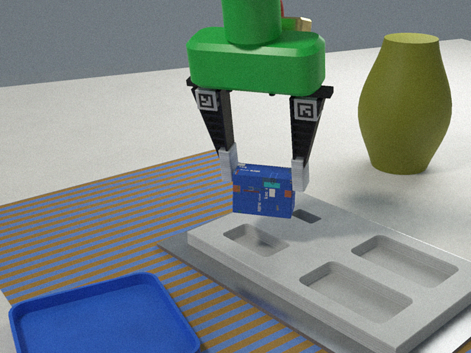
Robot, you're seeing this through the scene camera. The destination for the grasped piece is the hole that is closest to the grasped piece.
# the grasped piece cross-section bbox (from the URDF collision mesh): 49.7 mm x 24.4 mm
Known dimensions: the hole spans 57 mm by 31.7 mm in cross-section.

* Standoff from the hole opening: 29.1 mm
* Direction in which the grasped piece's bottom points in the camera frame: [0.00, 0.91, 0.42]

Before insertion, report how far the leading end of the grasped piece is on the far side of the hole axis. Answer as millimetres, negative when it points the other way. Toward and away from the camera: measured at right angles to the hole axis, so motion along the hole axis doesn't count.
+1.0
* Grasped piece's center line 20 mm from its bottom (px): [264, 188]

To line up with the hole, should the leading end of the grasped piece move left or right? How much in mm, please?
7.0 mm left

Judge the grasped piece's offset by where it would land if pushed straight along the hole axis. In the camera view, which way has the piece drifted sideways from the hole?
To the right
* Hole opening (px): [255, 239]

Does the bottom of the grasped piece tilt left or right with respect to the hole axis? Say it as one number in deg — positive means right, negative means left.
-0.9
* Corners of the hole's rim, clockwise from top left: [220, 234], [246, 222], [292, 245], [265, 258]
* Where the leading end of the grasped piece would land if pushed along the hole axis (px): [263, 239]
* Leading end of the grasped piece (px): [263, 209]
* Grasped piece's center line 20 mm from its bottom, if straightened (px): [264, 187]

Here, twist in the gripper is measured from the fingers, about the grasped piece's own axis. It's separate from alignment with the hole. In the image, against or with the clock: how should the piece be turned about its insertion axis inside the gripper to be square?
with the clock

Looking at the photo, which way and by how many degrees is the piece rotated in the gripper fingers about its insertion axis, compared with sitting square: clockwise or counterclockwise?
counterclockwise, 9.1°

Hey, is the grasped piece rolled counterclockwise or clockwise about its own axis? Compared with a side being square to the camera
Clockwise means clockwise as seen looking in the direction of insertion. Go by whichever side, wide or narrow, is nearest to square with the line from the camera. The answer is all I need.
Clockwise

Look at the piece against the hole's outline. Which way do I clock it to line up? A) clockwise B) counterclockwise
A

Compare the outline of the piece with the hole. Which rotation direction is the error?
Counterclockwise
